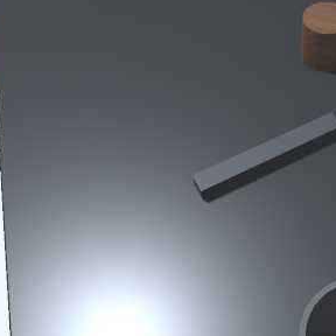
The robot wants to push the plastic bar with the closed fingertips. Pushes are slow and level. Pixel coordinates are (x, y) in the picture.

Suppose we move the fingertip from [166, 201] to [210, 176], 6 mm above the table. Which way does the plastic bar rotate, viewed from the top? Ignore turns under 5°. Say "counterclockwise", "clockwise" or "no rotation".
no rotation
